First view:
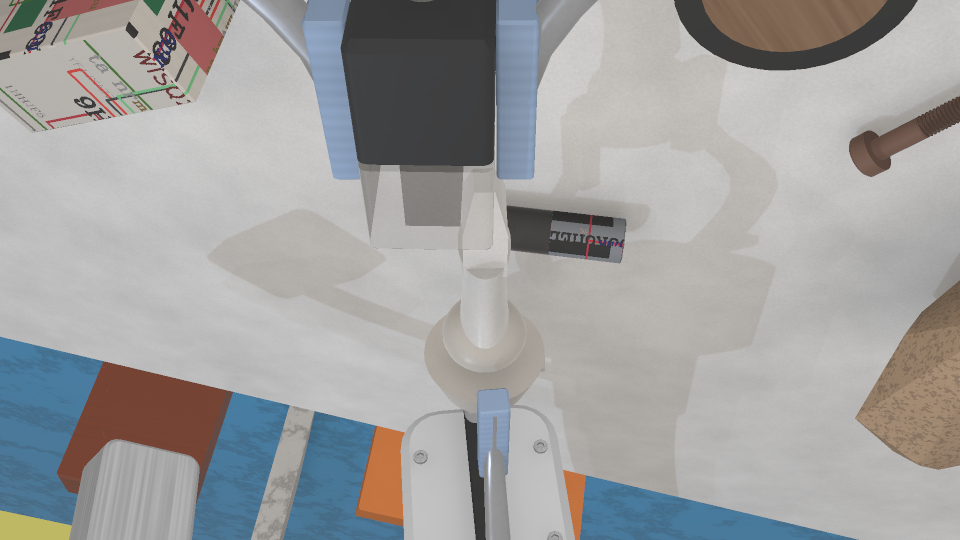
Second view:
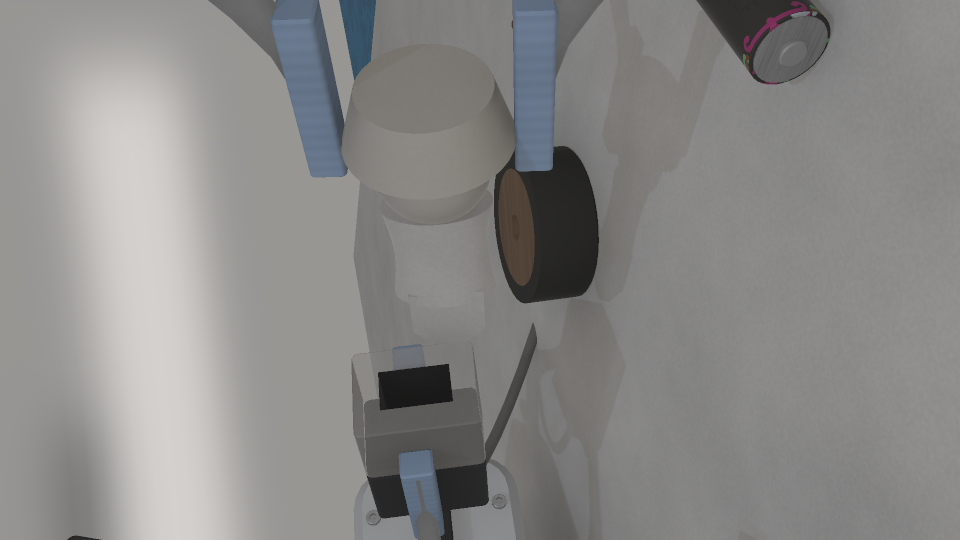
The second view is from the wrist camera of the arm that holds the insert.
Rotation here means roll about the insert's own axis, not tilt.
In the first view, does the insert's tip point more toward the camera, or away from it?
toward

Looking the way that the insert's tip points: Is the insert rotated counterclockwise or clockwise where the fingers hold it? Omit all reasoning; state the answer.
counterclockwise

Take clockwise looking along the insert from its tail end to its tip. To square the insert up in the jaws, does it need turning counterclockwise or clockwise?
clockwise
